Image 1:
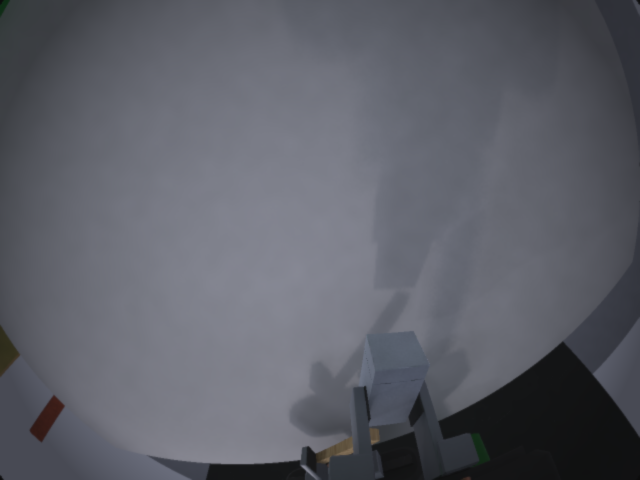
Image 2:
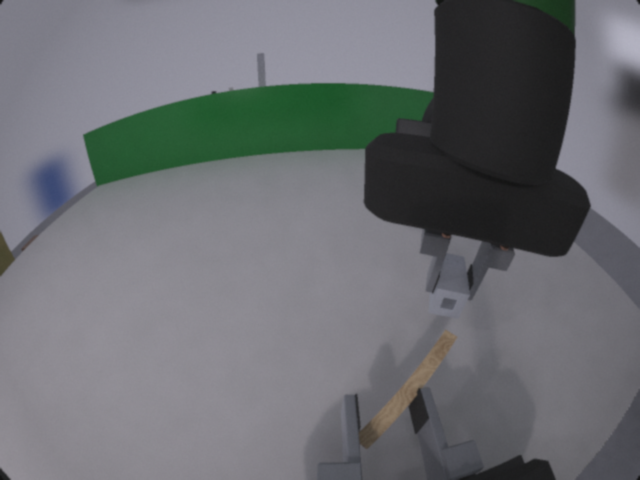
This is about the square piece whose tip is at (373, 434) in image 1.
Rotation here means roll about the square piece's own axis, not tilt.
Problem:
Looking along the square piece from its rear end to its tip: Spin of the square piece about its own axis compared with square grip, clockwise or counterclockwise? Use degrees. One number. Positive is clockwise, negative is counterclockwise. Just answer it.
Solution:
-10
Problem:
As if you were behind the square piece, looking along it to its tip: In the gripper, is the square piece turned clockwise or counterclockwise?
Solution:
counterclockwise
